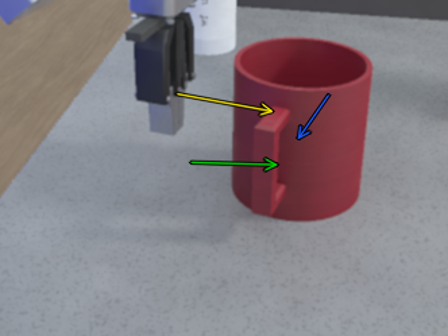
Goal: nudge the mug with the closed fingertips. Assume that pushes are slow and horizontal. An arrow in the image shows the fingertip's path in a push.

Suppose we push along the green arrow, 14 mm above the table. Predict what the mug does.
It slides, and turns clockwise by about 20° (seen from above).
